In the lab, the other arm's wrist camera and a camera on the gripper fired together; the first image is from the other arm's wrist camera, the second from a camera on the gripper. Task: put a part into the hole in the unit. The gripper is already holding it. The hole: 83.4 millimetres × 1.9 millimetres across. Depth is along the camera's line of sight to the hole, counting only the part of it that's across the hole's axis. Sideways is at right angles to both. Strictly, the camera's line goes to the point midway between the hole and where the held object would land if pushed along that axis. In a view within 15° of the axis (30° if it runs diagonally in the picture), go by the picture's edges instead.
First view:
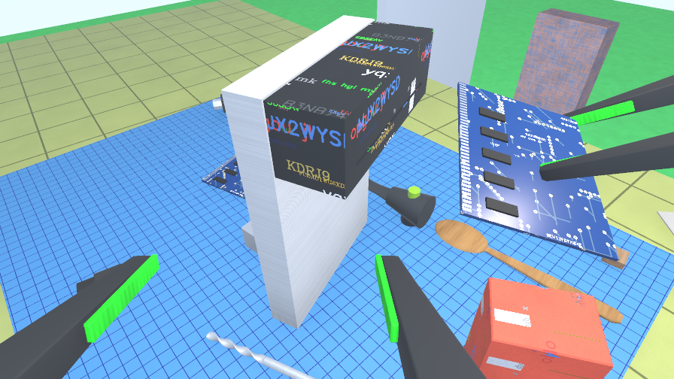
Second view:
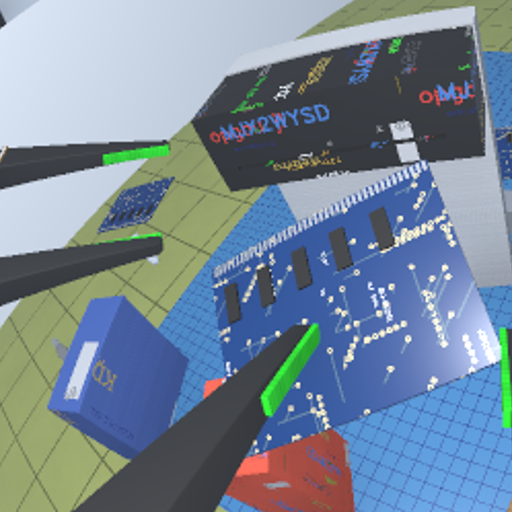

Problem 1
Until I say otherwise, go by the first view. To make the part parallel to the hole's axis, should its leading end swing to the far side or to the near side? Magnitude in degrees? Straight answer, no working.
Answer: 25° to the far side
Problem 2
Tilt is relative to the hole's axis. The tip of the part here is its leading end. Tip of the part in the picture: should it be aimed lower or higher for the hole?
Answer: lower
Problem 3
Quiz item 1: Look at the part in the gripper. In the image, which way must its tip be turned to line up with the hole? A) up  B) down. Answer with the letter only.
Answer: B
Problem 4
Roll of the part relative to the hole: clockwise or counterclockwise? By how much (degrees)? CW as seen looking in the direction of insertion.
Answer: 8° counterclockwise
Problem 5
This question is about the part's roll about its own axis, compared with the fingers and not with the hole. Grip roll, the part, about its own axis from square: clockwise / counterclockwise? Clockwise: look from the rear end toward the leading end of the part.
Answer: counterclockwise
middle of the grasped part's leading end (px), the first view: (459, 138)
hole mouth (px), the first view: (393, 118)
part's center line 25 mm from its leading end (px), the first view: (511, 154)
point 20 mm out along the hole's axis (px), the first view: (435, 127)
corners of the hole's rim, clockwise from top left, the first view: (420, 82), (420, 86), (357, 164), (357, 161)
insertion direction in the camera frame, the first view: [-0.89, -0.27, 0.37]
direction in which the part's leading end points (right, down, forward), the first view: [-0.96, -0.28, -0.06]
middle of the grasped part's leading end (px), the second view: (309, 217)
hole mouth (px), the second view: (333, 151)
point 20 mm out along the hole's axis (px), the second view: (319, 188)
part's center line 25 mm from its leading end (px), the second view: (324, 286)
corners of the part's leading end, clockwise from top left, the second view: (215, 267), (419, 161), (421, 163), (218, 268)
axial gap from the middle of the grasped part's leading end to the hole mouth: 31 mm
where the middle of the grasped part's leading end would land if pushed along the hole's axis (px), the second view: (331, 157)
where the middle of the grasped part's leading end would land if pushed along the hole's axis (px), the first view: (392, 123)
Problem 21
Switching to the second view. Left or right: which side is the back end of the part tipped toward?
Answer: Right
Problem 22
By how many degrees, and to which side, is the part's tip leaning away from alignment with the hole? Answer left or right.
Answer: 25 degrees, left
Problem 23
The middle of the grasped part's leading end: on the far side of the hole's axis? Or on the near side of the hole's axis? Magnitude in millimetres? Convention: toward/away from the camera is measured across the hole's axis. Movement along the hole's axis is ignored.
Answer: 3 mm to the far side
